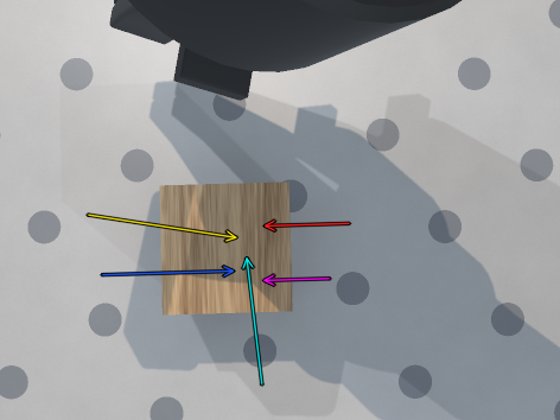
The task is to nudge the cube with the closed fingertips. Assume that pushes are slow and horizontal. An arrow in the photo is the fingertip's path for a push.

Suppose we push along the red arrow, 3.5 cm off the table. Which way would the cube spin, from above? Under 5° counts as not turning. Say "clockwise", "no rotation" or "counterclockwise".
counterclockwise
